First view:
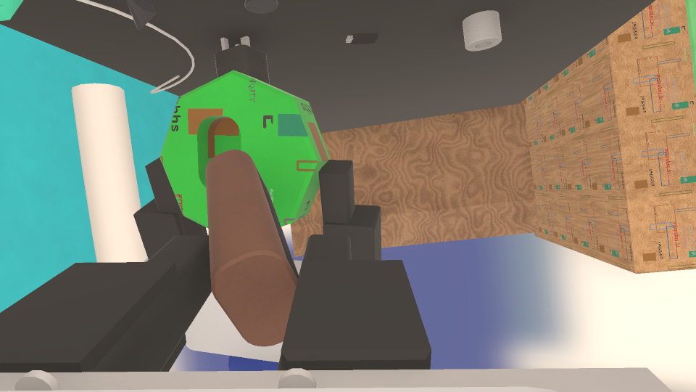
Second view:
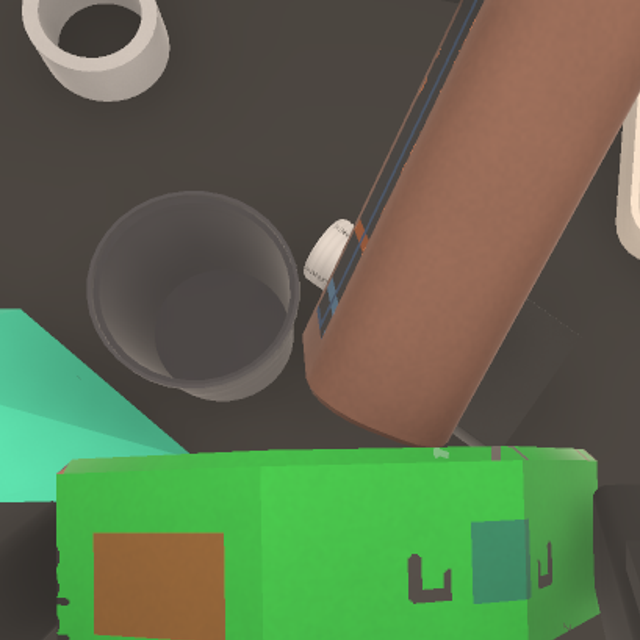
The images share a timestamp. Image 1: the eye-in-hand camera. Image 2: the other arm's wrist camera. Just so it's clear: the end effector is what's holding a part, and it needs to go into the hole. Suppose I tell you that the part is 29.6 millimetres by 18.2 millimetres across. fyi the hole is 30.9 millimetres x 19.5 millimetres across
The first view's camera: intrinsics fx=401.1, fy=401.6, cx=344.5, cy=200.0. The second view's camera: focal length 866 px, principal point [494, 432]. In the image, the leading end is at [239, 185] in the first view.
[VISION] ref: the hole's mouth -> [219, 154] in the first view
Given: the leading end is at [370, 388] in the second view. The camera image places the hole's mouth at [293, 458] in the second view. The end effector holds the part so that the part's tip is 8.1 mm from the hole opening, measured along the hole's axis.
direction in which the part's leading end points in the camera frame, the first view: [-0.31, -0.44, 0.84]
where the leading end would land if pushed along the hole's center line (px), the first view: [248, 183]
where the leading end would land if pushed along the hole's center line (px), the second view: [371, 453]
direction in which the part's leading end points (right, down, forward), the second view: [-0.47, 0.84, 0.28]
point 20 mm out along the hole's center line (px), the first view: [190, 155]
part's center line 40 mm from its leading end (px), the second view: [525, 83]

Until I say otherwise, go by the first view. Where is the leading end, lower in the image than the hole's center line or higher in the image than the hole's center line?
lower

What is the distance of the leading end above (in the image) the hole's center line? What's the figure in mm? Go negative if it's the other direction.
-13.1

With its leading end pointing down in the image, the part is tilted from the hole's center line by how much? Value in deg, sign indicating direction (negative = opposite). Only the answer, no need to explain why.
-22

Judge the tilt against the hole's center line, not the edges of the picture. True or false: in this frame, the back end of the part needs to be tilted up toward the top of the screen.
True

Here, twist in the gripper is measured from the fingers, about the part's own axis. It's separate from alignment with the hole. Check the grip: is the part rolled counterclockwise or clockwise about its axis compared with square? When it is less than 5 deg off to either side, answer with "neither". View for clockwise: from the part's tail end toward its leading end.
counterclockwise

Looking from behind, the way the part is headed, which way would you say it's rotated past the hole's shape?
Counterclockwise.

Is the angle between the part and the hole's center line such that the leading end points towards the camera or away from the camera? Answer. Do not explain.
away

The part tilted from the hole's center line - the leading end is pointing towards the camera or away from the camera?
away
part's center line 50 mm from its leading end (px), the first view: [254, 258]
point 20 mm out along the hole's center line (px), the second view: [290, 313]
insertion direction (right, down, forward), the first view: [0.21, -0.13, 0.97]

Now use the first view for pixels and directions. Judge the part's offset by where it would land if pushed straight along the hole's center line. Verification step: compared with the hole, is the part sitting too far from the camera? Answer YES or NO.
NO

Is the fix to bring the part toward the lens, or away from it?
Away from the lens, 11.0 mm.

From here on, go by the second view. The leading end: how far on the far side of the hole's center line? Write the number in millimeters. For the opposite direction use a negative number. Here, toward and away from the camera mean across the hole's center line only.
-13.8

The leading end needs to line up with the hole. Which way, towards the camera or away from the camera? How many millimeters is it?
away, 13.8 mm
